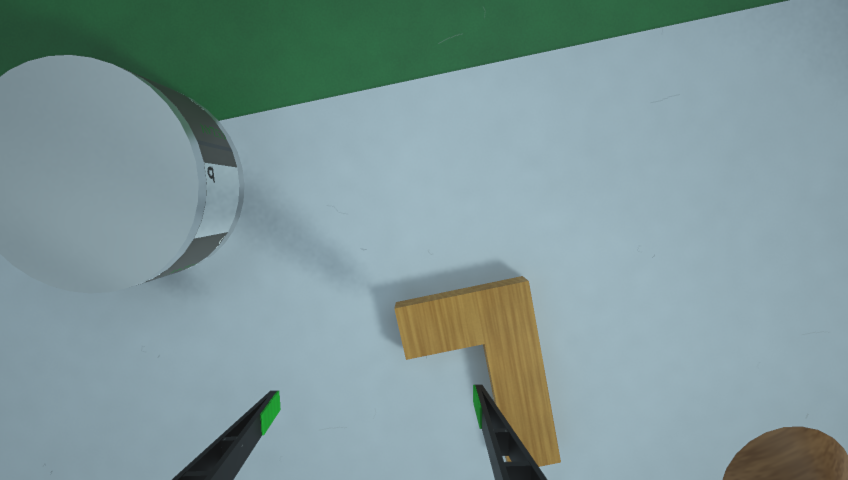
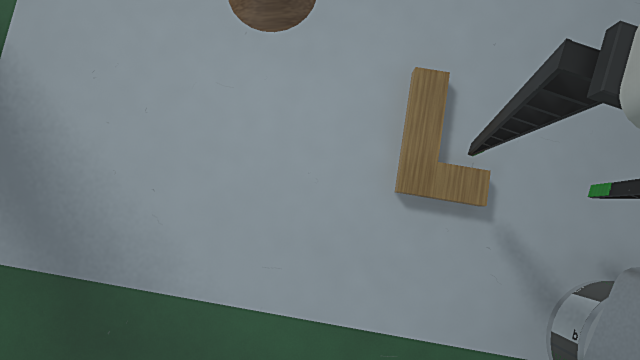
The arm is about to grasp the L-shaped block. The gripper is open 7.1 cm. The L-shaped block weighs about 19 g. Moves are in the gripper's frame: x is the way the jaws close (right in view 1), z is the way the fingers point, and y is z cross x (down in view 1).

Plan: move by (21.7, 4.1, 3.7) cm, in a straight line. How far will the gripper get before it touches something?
All the way
